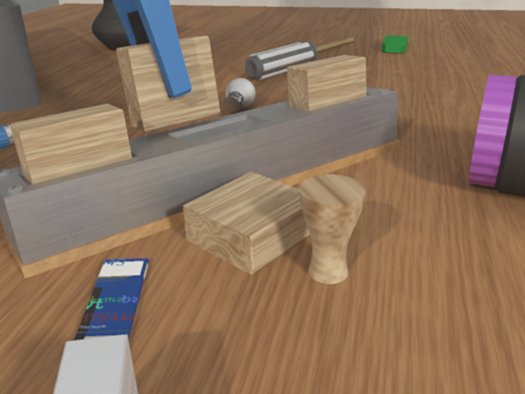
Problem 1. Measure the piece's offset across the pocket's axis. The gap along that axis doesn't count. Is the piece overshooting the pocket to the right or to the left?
left

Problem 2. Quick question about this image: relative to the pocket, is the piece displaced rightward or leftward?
It's displaced leftward.

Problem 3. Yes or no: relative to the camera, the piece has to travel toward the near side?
Yes

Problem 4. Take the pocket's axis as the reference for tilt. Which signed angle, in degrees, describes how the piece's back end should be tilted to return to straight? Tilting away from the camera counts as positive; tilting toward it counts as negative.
-4°

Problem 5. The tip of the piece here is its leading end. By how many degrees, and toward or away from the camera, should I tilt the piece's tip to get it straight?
4 degrees, away from the camera.

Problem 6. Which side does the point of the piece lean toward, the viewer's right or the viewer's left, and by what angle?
The viewer's right, 2°

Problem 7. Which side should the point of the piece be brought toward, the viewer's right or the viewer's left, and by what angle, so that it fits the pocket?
The viewer's left, 2°
